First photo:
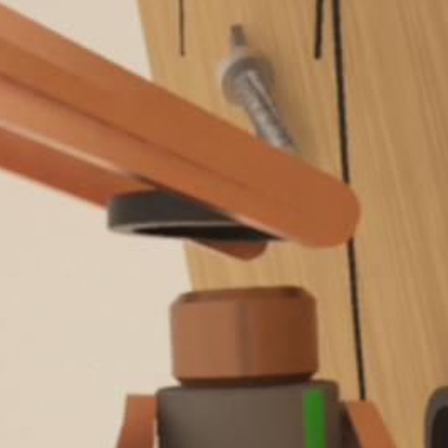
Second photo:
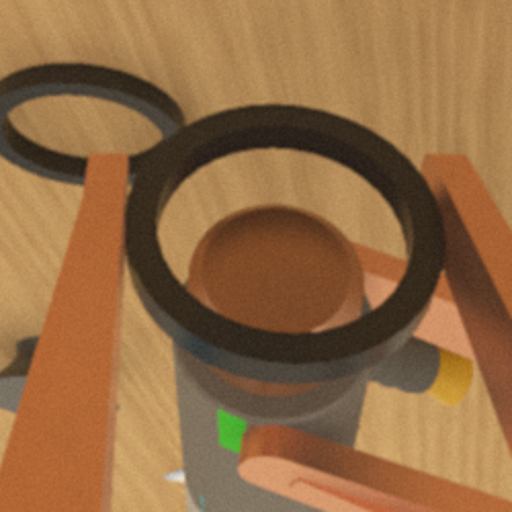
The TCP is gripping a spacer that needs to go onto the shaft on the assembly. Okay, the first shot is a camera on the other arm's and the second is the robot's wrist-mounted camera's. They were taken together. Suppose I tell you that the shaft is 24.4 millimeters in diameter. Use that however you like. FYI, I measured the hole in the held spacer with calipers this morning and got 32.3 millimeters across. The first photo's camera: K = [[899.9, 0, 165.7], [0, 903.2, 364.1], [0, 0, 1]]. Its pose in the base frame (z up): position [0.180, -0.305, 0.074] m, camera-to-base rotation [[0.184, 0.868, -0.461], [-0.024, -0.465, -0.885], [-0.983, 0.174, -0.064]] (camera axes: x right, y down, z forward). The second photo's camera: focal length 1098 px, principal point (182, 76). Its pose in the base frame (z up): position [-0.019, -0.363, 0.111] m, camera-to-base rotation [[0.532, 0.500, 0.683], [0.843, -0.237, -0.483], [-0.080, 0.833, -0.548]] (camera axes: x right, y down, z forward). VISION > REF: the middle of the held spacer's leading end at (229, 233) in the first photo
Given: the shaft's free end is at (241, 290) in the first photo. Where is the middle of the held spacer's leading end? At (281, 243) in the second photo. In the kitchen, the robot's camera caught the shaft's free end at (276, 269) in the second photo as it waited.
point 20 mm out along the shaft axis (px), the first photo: (235, 168)
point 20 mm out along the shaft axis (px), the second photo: (280, 185)
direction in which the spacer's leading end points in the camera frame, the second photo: [-0.02, 0.70, 0.72]
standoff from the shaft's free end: 9.4 mm
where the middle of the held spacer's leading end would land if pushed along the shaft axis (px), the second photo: (278, 280)
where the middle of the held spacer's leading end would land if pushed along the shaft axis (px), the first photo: (231, 290)
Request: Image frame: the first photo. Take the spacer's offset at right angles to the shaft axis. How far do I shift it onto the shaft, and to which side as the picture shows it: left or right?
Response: 1.5 mm to the right
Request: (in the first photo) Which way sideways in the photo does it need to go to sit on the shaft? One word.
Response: right
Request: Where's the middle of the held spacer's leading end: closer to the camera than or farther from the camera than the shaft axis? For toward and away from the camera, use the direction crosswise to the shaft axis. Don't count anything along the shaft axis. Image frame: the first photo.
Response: closer
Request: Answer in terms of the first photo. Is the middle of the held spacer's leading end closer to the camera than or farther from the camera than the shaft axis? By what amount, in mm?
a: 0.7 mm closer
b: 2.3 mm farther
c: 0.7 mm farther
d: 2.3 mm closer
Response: a
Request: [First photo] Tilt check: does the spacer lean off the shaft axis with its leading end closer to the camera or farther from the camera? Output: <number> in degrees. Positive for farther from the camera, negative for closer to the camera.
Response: +2
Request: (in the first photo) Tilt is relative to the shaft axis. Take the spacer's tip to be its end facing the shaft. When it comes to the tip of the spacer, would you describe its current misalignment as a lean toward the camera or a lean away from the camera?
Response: Away
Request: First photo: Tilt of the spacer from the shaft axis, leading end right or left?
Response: left
